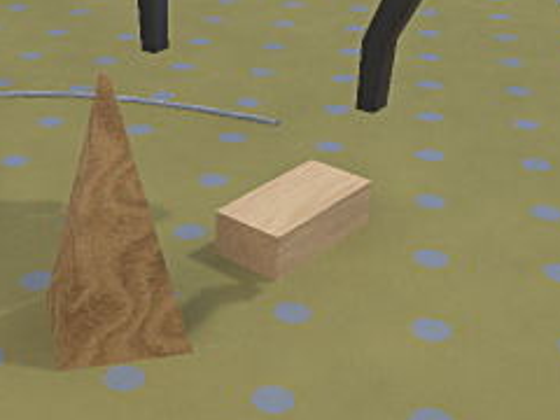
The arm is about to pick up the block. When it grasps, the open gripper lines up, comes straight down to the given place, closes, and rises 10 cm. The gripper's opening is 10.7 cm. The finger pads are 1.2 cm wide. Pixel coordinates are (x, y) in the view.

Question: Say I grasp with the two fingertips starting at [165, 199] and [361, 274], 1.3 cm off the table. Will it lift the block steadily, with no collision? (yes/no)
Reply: yes
